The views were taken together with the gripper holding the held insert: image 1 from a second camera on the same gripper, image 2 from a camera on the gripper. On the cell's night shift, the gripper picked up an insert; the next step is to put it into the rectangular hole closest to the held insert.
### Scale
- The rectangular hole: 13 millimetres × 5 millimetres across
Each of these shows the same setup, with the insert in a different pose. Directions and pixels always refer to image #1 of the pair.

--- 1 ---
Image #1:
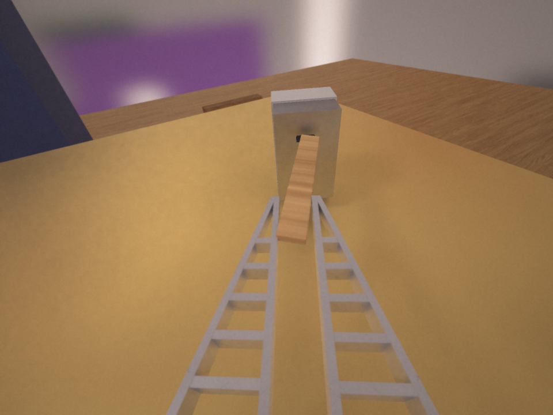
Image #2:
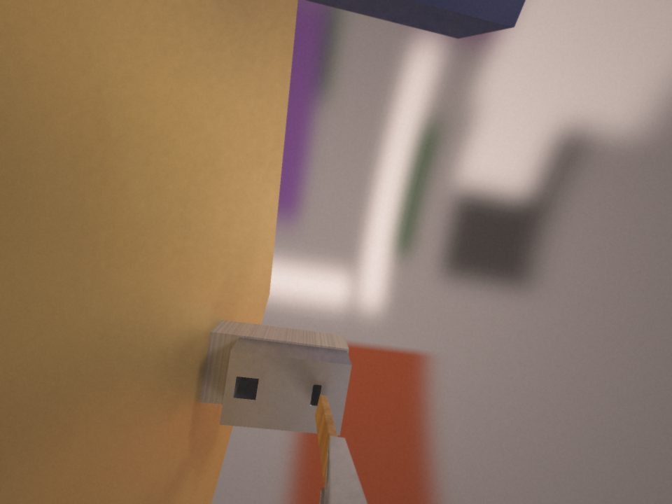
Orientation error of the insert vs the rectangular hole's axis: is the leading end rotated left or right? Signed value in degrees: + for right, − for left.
+11
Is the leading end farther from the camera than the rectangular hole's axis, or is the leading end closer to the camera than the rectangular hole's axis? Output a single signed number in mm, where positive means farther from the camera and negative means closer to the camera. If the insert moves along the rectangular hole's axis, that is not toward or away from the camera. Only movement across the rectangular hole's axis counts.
-2.4
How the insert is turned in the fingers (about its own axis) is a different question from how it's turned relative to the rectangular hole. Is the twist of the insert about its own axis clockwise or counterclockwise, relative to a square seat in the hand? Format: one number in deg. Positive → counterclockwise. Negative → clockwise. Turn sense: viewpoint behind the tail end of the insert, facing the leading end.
-6
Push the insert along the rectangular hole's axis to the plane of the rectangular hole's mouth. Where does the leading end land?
[308, 134]
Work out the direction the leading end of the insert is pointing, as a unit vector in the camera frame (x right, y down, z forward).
[0.19, -0.65, 0.74]
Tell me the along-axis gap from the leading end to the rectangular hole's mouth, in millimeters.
6.3

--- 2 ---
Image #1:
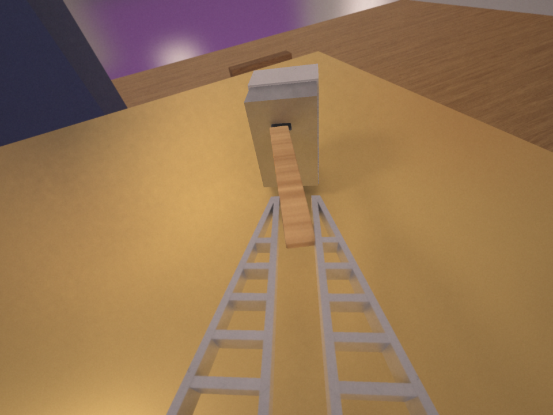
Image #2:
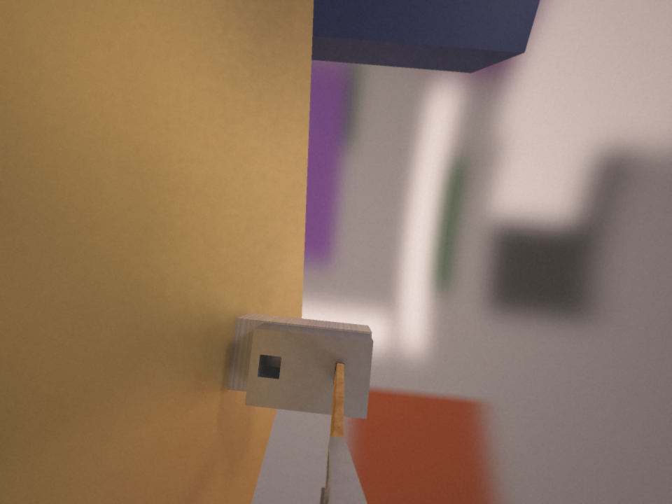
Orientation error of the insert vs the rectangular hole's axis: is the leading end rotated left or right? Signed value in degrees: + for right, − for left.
-10
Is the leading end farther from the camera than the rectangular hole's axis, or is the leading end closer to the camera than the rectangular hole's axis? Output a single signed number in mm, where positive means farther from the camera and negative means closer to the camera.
+0.4
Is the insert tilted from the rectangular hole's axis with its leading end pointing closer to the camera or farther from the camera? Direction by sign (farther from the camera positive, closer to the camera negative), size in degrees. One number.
+3
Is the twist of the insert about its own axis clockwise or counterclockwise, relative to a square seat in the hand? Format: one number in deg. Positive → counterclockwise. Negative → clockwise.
0
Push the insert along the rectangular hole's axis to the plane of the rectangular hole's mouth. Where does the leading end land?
[279, 127]
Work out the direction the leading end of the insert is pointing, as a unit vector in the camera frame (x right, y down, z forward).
[-0.09, -0.73, 0.68]
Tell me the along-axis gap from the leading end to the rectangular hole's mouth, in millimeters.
1.9

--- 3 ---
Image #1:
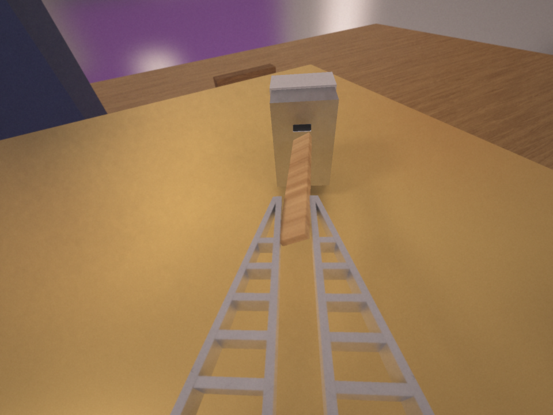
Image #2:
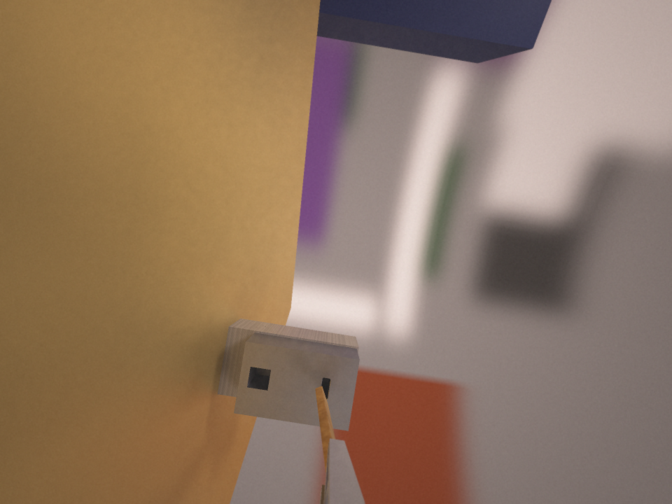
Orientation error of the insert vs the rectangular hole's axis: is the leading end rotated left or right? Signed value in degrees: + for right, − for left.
+4
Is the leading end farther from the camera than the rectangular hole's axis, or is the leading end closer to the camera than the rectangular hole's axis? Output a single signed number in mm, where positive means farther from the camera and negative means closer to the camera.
+1.7
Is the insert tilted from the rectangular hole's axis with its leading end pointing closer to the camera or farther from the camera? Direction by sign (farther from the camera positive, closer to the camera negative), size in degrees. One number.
+6
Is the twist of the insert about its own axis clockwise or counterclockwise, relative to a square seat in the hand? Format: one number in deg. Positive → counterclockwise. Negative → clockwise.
+27
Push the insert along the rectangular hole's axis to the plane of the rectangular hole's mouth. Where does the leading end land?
[301, 130]
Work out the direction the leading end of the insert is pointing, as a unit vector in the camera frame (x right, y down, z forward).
[0.12, -0.65, 0.75]
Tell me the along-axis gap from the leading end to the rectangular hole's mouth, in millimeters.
11.4

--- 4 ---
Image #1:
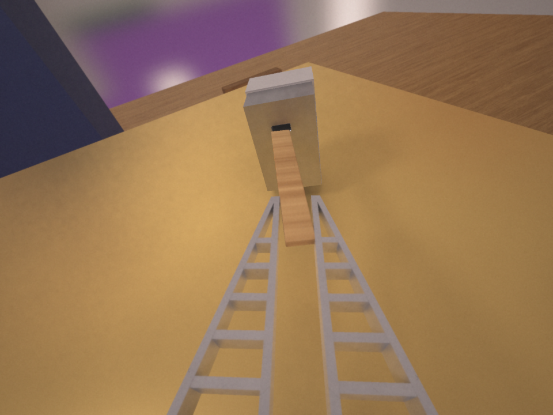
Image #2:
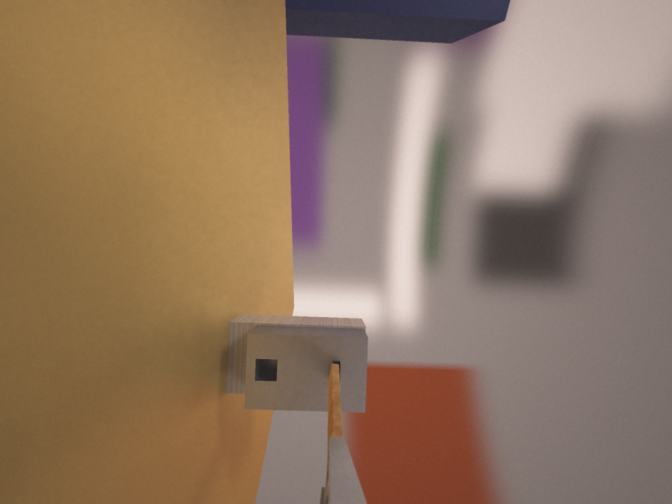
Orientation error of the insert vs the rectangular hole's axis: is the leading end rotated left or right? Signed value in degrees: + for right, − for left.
-7
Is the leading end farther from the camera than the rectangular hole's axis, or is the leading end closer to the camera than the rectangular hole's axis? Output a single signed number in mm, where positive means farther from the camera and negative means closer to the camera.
+1.6
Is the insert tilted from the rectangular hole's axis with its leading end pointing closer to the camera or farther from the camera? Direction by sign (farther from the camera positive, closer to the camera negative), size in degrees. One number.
+2
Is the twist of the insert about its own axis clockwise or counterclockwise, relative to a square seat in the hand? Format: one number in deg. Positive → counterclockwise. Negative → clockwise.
0
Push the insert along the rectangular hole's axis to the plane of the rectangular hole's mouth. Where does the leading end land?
[280, 130]
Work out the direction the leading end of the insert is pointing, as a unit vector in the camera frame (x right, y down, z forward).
[-0.08, -0.69, 0.72]
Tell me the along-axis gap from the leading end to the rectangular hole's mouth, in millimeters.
3.6

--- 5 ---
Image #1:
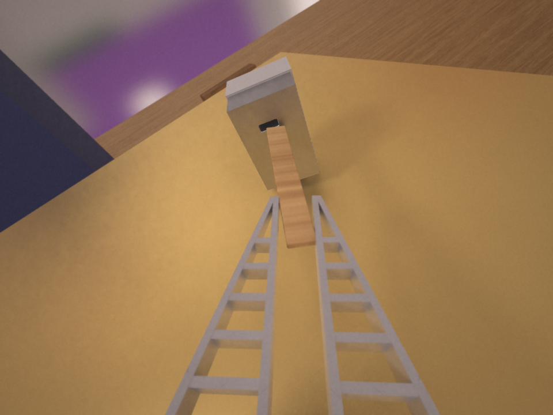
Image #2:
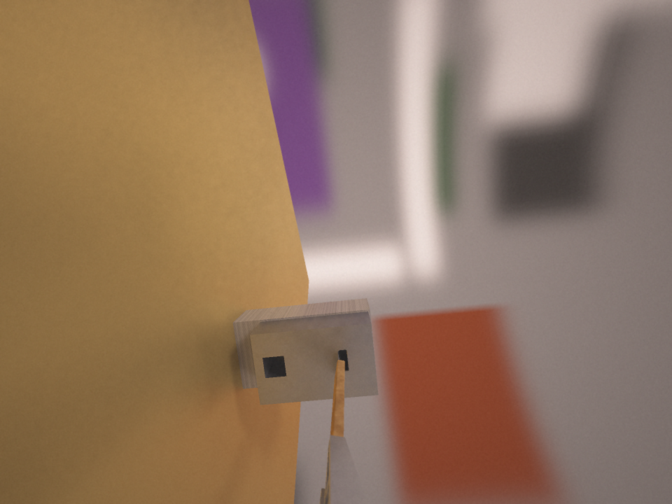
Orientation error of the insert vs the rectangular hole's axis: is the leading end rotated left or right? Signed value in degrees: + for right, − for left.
-1
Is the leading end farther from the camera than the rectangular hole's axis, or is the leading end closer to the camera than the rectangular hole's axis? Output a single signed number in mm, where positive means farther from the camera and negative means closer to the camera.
+1.9
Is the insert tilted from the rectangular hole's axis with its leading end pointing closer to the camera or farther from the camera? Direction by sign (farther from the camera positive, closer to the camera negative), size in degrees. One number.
0
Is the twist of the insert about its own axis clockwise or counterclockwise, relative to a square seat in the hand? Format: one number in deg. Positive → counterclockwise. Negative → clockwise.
0
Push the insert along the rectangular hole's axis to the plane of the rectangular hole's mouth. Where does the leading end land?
[275, 127]
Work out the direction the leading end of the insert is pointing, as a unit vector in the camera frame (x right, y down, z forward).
[-0.12, -0.72, 0.68]
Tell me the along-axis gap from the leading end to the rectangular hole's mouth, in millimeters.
3.1

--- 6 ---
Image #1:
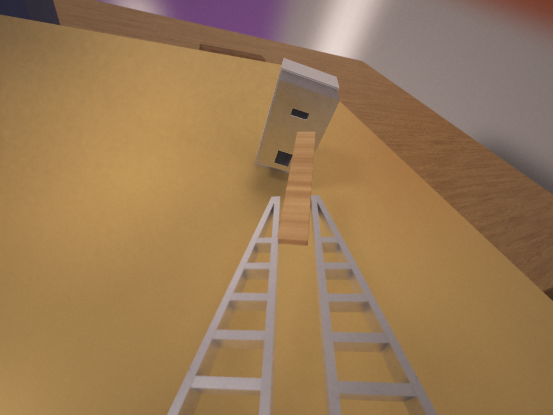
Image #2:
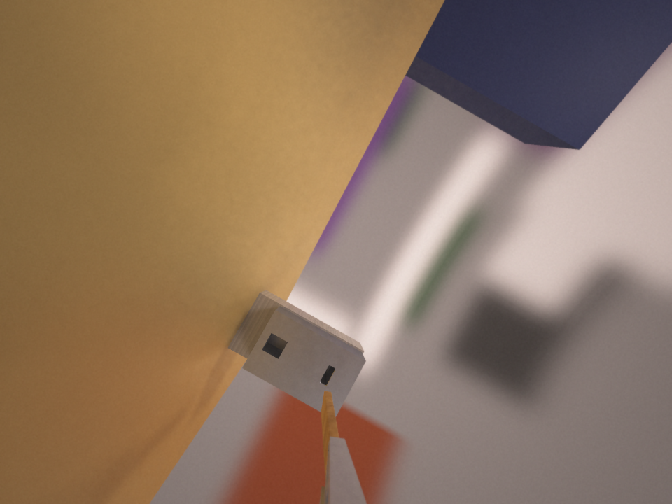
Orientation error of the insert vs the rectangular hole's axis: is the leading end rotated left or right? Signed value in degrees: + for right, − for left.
+3
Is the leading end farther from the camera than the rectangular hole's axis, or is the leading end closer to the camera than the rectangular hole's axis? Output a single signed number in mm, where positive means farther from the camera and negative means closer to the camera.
+0.4
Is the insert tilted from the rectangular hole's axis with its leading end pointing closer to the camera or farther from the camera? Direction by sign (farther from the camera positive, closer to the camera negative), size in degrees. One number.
+1
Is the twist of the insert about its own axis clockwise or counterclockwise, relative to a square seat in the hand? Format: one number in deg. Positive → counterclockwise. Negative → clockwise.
0
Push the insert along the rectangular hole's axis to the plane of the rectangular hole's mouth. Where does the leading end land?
[306, 114]
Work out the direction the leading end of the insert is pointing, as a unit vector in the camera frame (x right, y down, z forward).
[0.15, -0.68, 0.72]
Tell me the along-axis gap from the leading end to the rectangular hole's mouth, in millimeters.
30.1
